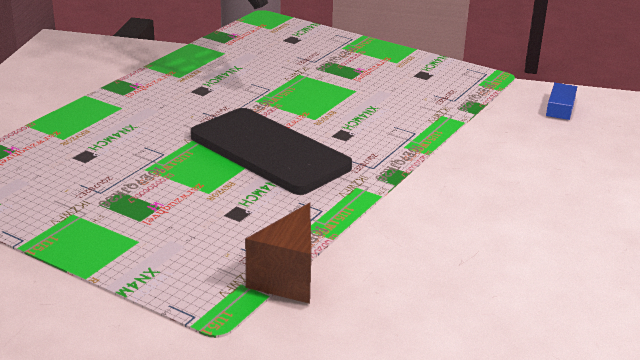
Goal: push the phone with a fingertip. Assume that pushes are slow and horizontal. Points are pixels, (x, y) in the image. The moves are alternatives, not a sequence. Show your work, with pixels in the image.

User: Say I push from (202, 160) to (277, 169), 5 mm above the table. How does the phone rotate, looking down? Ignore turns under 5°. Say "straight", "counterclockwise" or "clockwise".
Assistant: Center of mass: (269, 148)
Looking along the push, its line passes 38 mm right of the center of mass.
Pushing on the right turns it counterclockwise.
Answer: counterclockwise

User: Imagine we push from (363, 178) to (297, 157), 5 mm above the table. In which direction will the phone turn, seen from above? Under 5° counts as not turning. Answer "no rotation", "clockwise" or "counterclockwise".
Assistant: Center of mass: (269, 148)
Looking along the push, its line passes 1 mm left of the center of mass.
That leaves almost no lever to turn it.
Answer: no rotation
